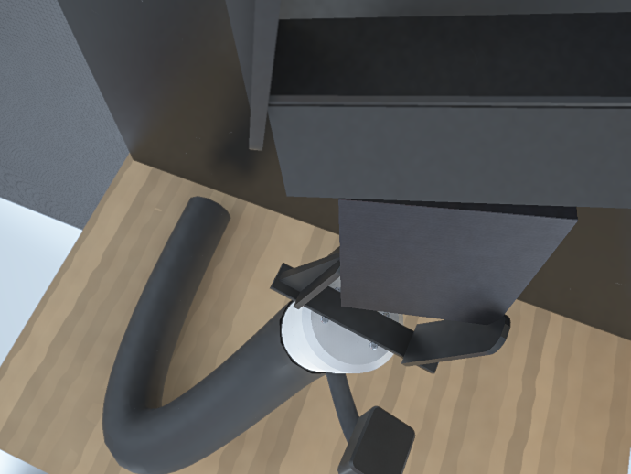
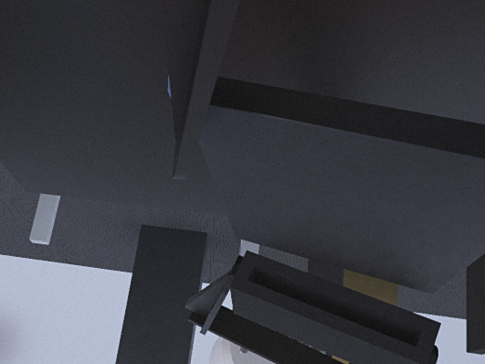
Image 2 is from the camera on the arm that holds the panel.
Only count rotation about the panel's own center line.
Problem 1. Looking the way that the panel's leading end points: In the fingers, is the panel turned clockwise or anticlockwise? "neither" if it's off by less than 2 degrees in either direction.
clockwise
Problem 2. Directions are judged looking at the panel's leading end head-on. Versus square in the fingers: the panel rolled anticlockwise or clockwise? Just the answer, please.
anticlockwise
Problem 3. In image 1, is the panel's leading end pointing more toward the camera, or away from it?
toward
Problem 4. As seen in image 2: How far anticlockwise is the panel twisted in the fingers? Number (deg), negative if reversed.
-15
